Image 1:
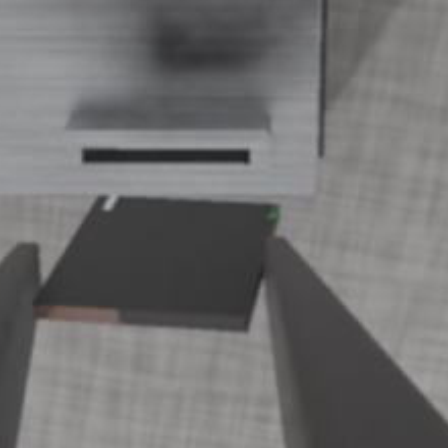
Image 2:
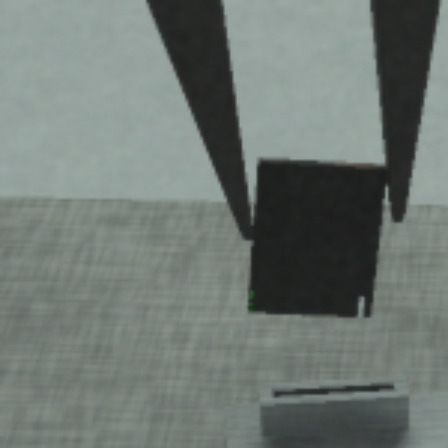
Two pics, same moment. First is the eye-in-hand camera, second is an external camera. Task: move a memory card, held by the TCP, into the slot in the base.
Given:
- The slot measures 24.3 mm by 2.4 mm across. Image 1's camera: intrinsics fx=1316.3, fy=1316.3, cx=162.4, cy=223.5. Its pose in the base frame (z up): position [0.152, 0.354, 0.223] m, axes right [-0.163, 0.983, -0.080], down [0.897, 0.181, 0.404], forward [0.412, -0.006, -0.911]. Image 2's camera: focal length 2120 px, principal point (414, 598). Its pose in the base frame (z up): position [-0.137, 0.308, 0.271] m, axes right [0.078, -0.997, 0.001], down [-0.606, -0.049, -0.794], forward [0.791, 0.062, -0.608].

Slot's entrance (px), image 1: (165, 156)
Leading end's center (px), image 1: (188, 205)
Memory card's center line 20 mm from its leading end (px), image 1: (159, 271)
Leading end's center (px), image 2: (309, 313)
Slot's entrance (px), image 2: (333, 390)
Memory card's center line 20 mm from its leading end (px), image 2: (317, 221)
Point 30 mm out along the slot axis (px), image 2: (330, 256)
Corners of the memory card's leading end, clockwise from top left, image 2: (247, 308), (369, 313), (370, 318), (247, 313)
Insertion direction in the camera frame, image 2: [0.00, 0.79, 0.61]
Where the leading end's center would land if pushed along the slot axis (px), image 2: (311, 391)
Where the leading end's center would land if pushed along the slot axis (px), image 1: (196, 157)

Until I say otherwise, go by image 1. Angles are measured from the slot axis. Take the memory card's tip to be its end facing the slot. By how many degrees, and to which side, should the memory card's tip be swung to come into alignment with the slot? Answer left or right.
6 degrees, left

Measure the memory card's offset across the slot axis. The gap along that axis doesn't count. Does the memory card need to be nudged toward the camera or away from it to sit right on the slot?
Away from it

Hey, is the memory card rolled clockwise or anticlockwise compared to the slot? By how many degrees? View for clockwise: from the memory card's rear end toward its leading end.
0°

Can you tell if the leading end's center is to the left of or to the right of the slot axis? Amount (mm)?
4.3 mm right
